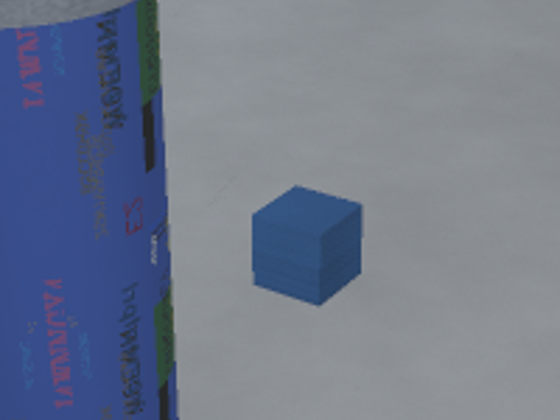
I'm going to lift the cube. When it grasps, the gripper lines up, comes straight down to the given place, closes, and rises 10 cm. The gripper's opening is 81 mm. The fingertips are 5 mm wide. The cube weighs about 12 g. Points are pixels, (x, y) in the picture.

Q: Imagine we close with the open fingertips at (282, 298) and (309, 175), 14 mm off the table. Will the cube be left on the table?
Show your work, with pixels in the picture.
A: Way in: clear.
The fingers overlap it by 10 mm from their tips.
Width at the pads: 28 mm
Once gripped, the pads press on it about 10° from head-on.
Weight: about 12 g
Center of mass: (307, 244), 4 mm horizontally from the middle of where it's gripped
The pads can hold that.
Answer: No.
